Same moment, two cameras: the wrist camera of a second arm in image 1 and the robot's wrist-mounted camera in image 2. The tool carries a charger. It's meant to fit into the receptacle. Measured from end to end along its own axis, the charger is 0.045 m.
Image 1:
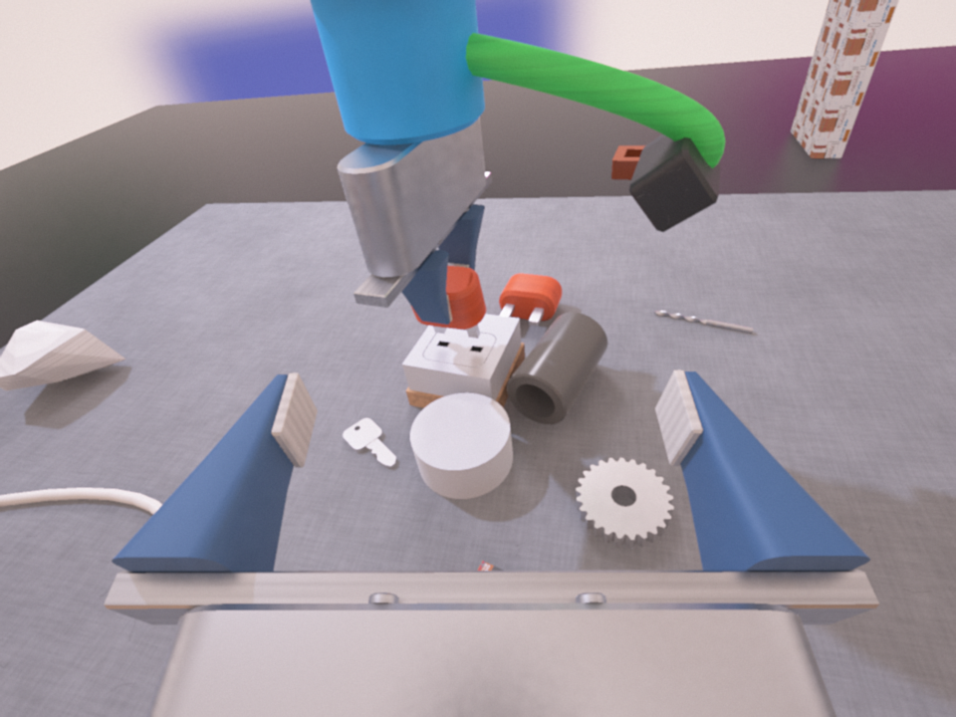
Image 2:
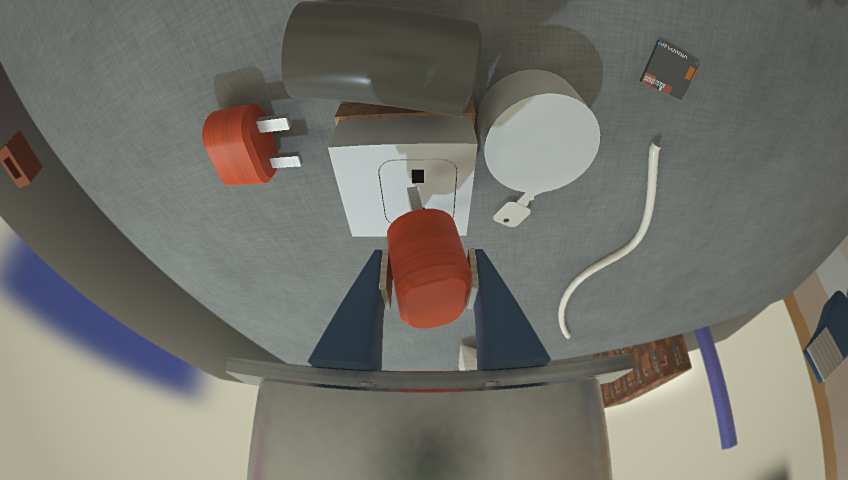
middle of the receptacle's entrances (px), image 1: (459, 346)
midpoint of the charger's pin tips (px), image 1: (457, 333)
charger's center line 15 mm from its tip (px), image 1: (452, 316)
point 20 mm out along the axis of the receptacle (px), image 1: (455, 320)
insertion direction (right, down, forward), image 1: [0.11, 0.75, 0.65]
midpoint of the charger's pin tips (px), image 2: (413, 210)
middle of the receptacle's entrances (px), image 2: (418, 195)
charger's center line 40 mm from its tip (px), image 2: (432, 293)
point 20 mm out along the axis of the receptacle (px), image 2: (417, 230)
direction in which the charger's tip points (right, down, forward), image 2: [-0.19, -0.77, 0.60]
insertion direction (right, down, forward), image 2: [0.00, -0.78, 0.62]
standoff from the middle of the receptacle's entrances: 8 mm
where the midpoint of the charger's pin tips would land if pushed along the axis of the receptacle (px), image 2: (413, 197)
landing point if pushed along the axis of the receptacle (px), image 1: (459, 343)

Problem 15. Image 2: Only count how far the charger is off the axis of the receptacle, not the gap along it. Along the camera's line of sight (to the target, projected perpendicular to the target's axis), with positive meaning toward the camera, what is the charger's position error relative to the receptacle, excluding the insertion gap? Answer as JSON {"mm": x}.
{"mm": -1}

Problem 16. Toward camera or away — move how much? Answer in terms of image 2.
1 mm toward the camera.

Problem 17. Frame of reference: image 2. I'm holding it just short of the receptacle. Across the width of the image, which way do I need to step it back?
To the right.

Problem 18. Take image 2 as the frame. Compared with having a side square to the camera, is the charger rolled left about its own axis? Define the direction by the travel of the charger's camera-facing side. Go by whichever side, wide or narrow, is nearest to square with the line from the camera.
no

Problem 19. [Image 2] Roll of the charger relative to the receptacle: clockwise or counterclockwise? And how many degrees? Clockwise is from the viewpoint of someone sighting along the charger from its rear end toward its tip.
0 degrees

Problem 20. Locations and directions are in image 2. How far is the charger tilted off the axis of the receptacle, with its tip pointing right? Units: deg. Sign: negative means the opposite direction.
-11

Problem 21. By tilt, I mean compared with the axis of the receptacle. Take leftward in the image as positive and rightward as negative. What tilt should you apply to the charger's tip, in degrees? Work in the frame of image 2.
-11°
